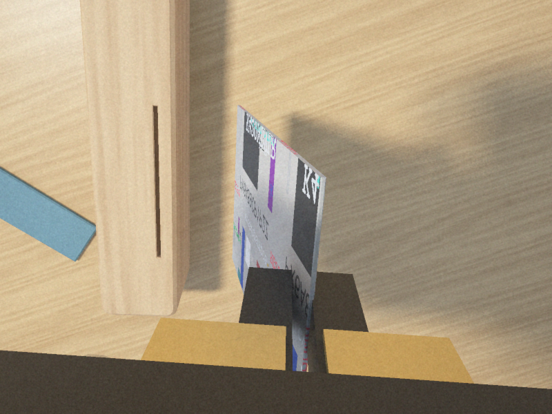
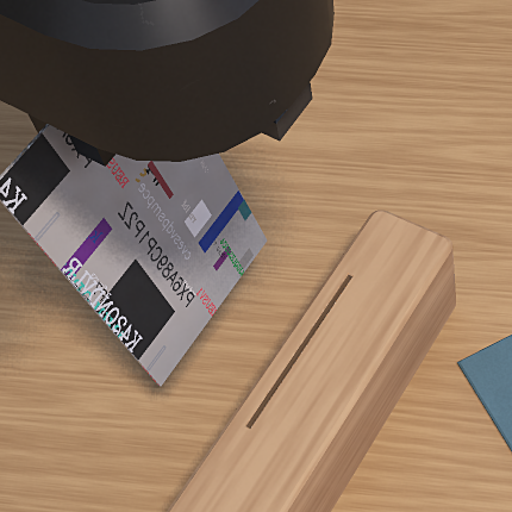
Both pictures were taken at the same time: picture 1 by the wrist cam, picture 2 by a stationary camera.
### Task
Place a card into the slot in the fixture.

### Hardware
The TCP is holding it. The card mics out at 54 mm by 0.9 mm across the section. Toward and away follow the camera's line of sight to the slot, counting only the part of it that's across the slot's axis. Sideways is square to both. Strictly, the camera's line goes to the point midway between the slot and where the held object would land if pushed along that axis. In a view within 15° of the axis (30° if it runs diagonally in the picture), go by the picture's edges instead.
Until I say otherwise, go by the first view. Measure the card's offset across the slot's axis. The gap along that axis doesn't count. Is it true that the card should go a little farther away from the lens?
Yes

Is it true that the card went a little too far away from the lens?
No

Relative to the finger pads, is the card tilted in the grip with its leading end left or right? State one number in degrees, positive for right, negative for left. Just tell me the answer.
-14

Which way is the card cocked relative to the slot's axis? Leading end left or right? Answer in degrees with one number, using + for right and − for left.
-10

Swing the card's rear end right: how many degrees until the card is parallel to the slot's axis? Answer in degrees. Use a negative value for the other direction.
-10

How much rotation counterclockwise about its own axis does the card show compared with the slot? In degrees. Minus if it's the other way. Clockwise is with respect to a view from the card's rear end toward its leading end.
0
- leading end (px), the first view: [235, 185]
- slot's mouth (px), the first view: [157, 186]
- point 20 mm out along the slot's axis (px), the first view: [143, 204]
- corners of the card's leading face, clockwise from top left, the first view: [237, 109], [240, 109], [234, 254], [232, 254]
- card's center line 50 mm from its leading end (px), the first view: [265, 245]
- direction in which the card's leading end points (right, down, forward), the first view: [-0.22, -0.33, 0.92]
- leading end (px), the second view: [215, 310]
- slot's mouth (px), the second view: [301, 347]
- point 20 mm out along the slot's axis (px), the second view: [289, 314]
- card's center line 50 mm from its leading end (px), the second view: [140, 201]
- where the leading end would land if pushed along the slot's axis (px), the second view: [218, 316]
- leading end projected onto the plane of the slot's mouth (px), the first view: [236, 182]
